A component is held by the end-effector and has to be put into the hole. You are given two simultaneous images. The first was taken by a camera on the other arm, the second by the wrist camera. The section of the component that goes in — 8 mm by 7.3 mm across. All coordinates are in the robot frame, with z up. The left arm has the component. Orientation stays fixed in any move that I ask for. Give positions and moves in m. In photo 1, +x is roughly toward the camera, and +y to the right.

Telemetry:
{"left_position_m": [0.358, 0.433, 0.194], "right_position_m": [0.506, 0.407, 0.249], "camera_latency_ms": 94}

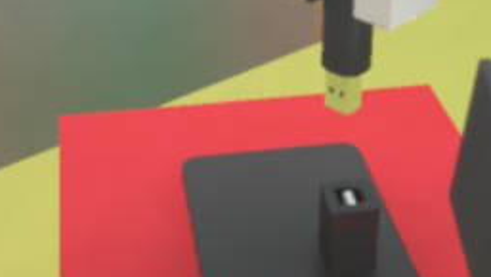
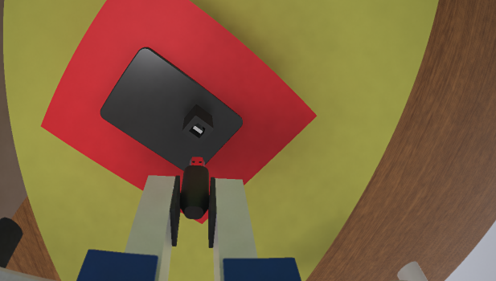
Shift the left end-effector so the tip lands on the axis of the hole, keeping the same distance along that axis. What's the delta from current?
[-0.003, 0.003, 0.000]
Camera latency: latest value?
94 ms
